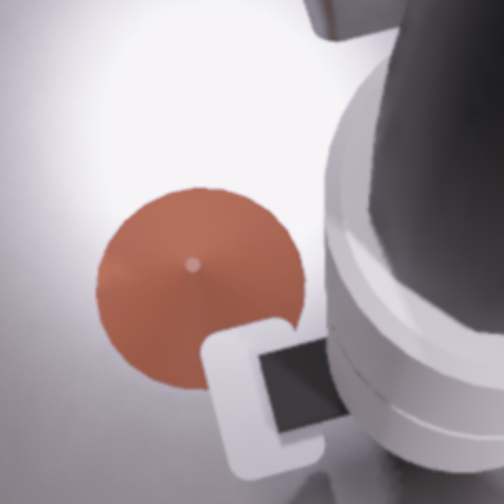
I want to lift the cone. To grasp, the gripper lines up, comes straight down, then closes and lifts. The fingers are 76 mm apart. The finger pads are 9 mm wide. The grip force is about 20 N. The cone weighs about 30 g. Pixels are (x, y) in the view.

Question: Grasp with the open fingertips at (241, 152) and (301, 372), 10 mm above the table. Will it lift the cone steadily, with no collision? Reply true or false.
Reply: false
